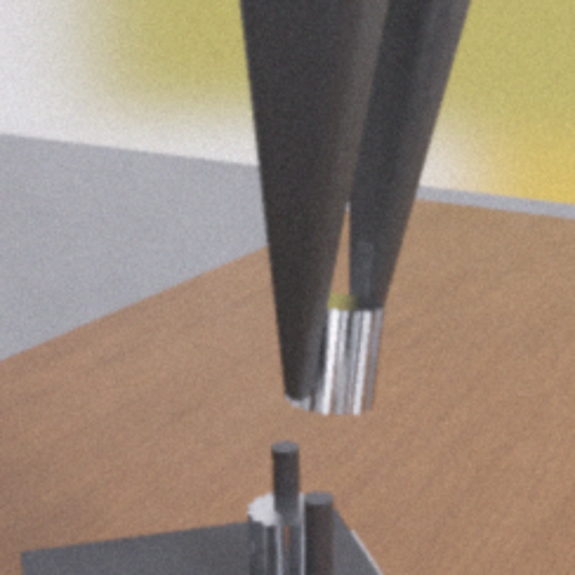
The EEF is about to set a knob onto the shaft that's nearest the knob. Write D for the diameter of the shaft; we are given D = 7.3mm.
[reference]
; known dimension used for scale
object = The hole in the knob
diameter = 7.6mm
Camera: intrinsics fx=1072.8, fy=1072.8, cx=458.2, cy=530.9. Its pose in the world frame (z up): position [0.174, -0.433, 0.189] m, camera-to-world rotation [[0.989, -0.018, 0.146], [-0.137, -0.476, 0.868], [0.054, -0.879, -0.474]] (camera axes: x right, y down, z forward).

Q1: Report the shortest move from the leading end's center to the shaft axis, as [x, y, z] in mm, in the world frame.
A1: [-2.8, -5.5, 0.0]
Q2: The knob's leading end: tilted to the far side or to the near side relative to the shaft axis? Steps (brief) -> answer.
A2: If it were straight, the knob would be seen about 68° from end-on
It's seen about 74° from end-on
Its rear end leans 74 - 68 = 6° to the far side, so its leading end points to the near side
Answer: near side
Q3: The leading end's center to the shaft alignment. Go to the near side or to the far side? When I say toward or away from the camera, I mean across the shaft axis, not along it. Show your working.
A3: Leading end at (328, 401), shaft at (318, 497)
Gap along the axis ≈ 22.2 mm
Pushed straight on, it lands at (329, 487)
Its miss has a component of 10.3 px to the far side
Scale that way ≈ 1.86 px/mm
Offset = 10.3 / 1.86 = 5.5 mm
Answer: near side
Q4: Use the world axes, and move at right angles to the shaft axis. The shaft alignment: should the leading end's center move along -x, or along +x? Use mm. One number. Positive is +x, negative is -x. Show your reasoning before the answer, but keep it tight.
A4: Move right ≈ -2.6 mm, along [1.00, -0.02, 0.00]
Move to the far side ≈ -5.5 mm, along [0.02, 1.00, 0.00]
x: -2.6 × 1.0 + -5.5 × 0.02 = -2.7 mm
Answer: -2.7
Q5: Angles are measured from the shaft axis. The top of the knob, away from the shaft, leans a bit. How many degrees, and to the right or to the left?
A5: 6° to the right
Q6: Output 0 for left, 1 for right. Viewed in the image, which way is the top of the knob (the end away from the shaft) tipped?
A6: 1
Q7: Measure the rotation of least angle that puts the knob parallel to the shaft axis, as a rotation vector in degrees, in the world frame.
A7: [5, -6, 0]
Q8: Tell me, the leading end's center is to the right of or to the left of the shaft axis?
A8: right
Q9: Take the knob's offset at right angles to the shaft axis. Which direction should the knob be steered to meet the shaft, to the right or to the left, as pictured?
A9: It should be steered to the left.
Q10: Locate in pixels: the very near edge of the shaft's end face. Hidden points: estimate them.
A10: (318, 504)
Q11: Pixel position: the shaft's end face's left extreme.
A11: (302, 497)
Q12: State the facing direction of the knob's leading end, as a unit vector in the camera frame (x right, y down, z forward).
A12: [-0.14, 0.92, 0.38]
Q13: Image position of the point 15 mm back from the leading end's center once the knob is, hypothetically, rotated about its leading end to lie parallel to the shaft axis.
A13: (328, 339)
